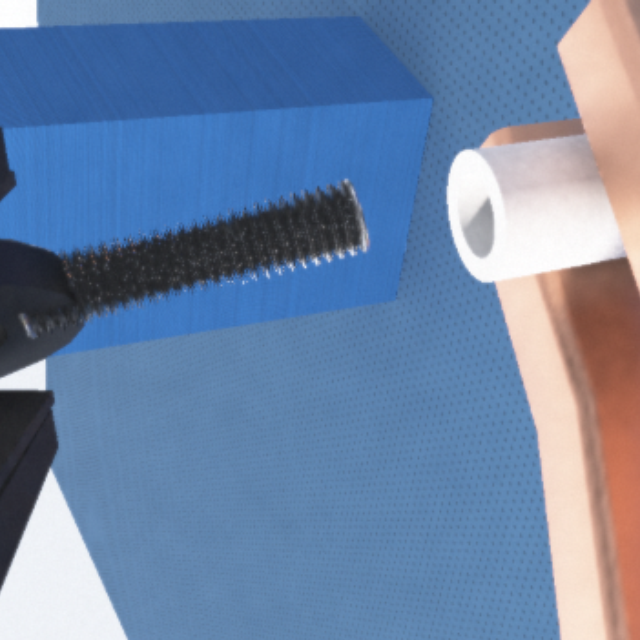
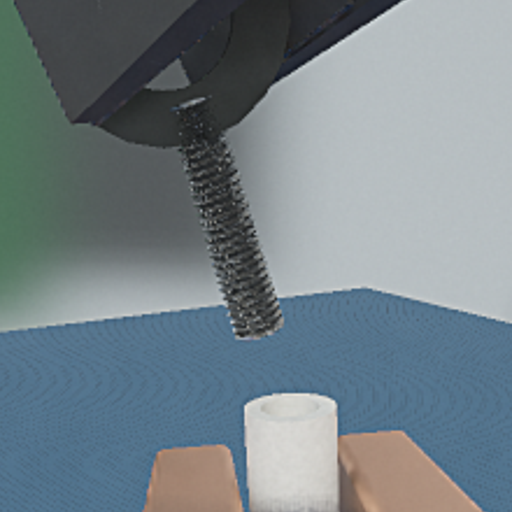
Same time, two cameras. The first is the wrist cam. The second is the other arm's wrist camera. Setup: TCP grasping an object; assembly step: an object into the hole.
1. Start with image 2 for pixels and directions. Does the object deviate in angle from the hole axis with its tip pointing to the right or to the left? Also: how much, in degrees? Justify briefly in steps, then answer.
Tip at (260, 331)
20 mm back along its center line: (206, 154)
If it were straight, that would be at (251, 145)
The difference has a component of 45.1 px to the left
At about 9.53 px/mm, that's 45.1 / 9.53 = 4.7 mm
Its rear end leans asin(4.7 / 20) = 14° that way, so its tip points to the right
Answer: 14° right
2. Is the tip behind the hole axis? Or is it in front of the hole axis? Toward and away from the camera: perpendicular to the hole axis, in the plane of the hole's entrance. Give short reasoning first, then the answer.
Image 2: tip at (260, 331), hole at (290, 407)
Image 1: tip at (358, 215), hole at (476, 216)
Let g be the gap along the axis, d the offset away from image 2's camera, and s the offset to the right in image 2
s ≈ -2.9 mm
In image 2 it looks 8.5 mm out along the axis: 0.95 g + 0.31 d = 8.5
In image 1 it looks -1.5 mm across the axis (down is positive): -0.97 d - 0.24 s = -1.5
Solving: g = 8.2 mm, d = 2.3 mm
Answer: Behind
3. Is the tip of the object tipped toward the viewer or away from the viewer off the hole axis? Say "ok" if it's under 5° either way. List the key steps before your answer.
If it were straight, the object would be seen about 76° from end-on
It's seen about 75° from end-on
Its rear end leans 76 - 75 = 1° toward the viewer, so its tip points away from the viewer
Answer: ok
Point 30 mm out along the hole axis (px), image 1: (79, 279)
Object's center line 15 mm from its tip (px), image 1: (164, 263)
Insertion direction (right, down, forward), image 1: [0.87, -0.22, 0.45]
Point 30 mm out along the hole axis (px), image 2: (278, 127)
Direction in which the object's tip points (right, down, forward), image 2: [0.30, 0.90, 0.33]
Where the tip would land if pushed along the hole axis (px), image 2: (263, 402)
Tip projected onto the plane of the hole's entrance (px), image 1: (455, 200)
